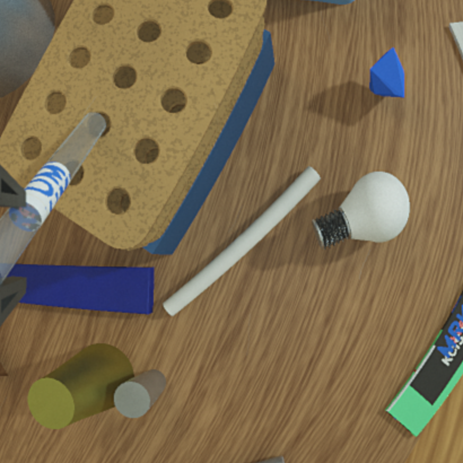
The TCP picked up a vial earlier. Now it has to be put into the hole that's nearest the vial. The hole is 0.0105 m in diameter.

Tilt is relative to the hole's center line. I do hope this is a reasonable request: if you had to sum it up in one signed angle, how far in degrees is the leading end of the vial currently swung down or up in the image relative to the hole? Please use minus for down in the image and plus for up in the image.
+34°

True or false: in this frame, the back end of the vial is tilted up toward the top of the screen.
False

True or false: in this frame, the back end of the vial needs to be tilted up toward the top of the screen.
True
